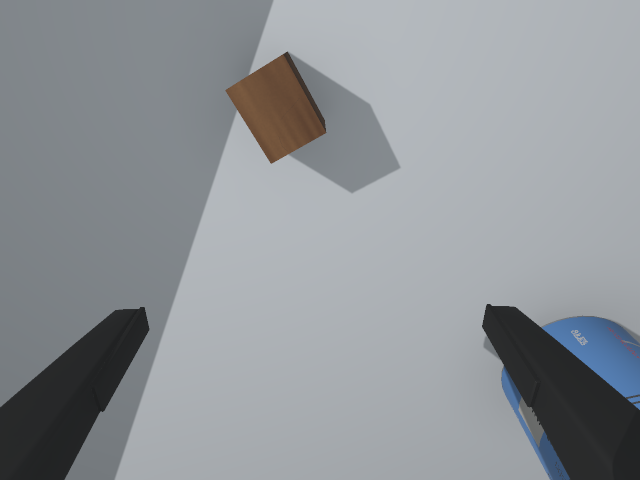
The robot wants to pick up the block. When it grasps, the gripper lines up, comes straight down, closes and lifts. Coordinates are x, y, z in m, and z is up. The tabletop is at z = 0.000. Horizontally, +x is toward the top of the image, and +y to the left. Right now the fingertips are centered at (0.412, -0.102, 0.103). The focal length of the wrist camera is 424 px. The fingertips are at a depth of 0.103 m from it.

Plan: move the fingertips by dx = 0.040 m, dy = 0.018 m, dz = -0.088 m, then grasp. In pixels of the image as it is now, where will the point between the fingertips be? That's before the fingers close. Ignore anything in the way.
(268, 97)

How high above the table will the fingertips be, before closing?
0.014 m

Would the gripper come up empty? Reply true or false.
false

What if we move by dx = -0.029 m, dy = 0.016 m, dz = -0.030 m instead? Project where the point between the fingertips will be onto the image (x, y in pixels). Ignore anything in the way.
(269, 333)

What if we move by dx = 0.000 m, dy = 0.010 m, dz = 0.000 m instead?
(274, 316)

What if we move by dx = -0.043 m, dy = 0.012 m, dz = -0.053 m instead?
(285, 325)

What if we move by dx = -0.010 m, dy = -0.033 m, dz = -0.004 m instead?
(443, 337)
